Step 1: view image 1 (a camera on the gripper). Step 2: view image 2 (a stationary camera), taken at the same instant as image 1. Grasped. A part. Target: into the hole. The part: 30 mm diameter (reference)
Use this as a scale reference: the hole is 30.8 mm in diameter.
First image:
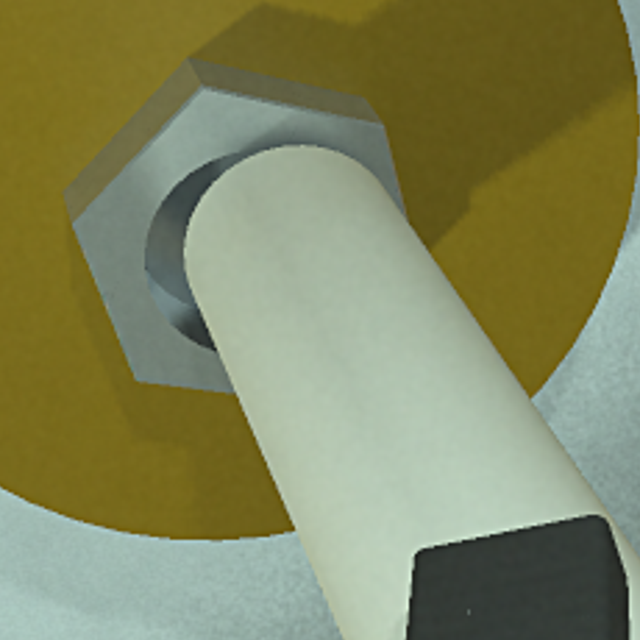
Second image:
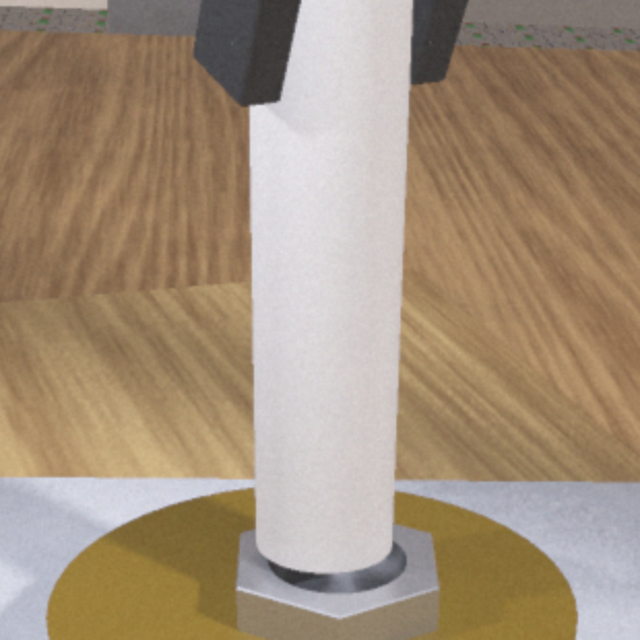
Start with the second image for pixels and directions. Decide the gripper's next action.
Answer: Shift the part 3 mm to the right and 4 mm toward the viewer. Then guide it straight in.
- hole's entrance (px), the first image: (258, 257)
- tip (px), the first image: (294, 249)
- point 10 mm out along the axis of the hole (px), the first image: (273, 289)
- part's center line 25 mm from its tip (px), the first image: (343, 338)
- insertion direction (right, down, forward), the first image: [-0.35, -0.58, 0.74]
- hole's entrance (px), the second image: (337, 559)
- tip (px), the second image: (324, 541)
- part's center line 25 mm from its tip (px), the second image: (325, 437)
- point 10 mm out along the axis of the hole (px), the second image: (337, 518)
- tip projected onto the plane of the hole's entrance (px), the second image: (324, 550)
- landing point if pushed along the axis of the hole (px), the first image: (290, 243)
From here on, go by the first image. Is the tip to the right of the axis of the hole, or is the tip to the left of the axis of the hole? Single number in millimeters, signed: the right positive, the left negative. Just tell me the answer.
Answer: +5
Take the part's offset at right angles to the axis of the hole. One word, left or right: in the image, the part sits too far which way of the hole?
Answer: right
